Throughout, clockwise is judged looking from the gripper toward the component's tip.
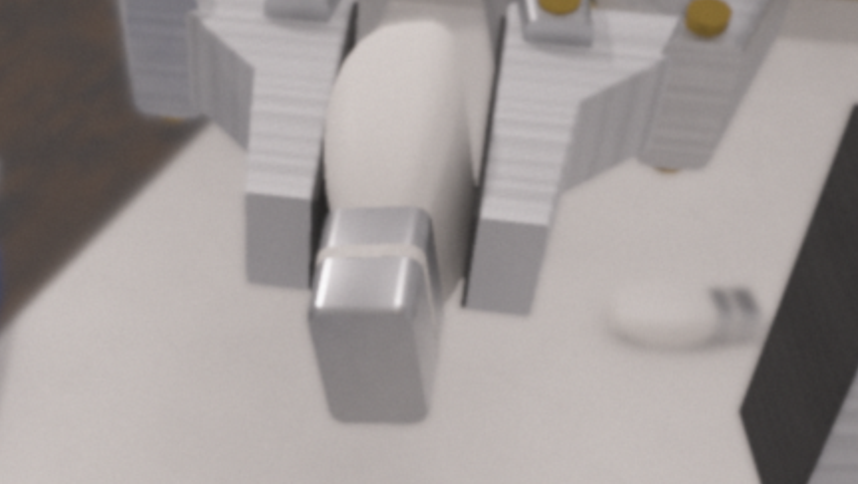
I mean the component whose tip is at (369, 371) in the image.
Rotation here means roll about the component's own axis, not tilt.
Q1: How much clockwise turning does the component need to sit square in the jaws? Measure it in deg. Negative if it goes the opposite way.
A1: -11
